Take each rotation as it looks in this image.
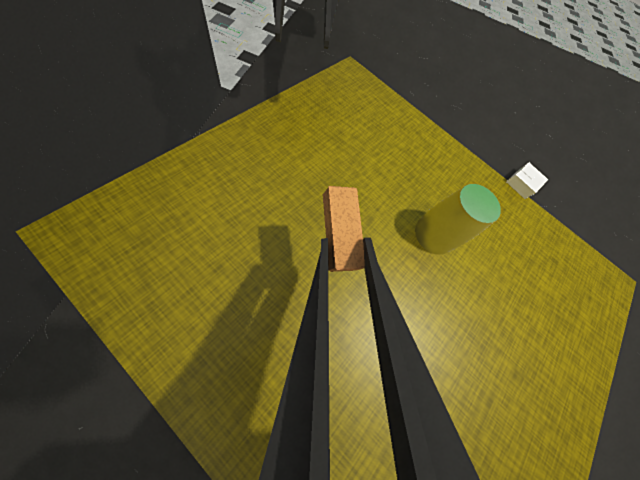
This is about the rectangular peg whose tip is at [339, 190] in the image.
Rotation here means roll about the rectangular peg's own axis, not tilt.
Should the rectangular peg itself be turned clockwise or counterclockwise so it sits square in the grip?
Counterclockwise
